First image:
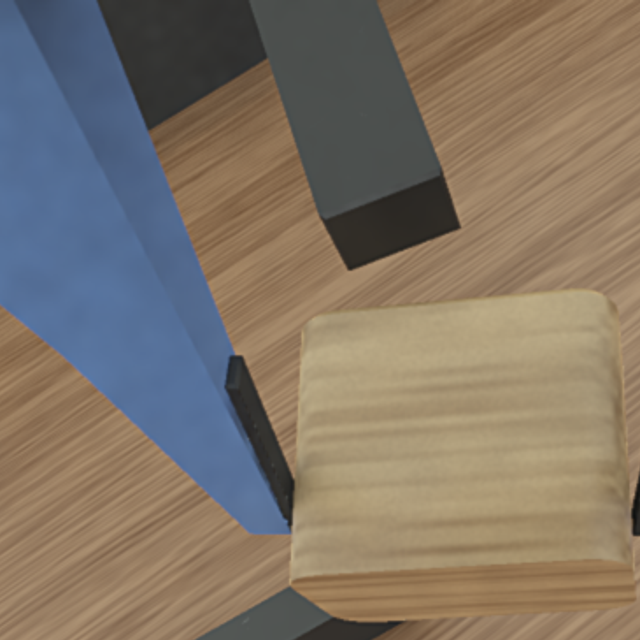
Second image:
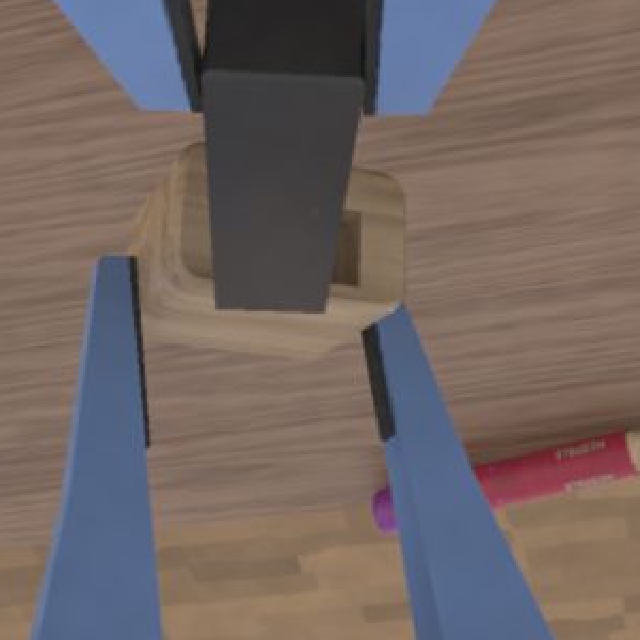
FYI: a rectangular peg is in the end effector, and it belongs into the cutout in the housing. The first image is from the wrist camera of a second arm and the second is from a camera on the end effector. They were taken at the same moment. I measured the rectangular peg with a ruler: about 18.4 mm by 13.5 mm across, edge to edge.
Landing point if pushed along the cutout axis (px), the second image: (250, 294)
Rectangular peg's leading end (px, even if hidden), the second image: (272, 275)
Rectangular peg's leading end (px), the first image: (394, 224)

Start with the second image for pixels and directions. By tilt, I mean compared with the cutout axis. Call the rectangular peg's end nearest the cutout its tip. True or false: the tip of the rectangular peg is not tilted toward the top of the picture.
True

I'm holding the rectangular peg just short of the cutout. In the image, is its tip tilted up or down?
Down

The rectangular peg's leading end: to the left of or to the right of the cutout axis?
Left
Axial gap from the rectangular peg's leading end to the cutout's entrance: 12.1 mm
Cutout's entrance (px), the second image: (311, 241)
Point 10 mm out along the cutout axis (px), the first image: (484, 273)

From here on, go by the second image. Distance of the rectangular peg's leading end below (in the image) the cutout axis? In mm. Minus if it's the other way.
11.4

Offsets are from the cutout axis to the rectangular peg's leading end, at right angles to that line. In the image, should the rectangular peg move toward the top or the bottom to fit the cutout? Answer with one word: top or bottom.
top
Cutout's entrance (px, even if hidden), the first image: (485, 331)

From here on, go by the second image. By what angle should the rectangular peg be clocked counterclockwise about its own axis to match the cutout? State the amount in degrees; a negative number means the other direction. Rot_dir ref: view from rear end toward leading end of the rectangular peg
0
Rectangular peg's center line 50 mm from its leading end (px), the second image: (279, 144)
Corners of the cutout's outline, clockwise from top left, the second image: (263, 196), (360, 212), (359, 287), (259, 272)
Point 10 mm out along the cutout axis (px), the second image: (331, 224)
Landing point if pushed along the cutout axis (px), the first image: (392, 298)
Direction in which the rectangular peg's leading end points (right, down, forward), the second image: [-0.08, 0.48, 0.87]
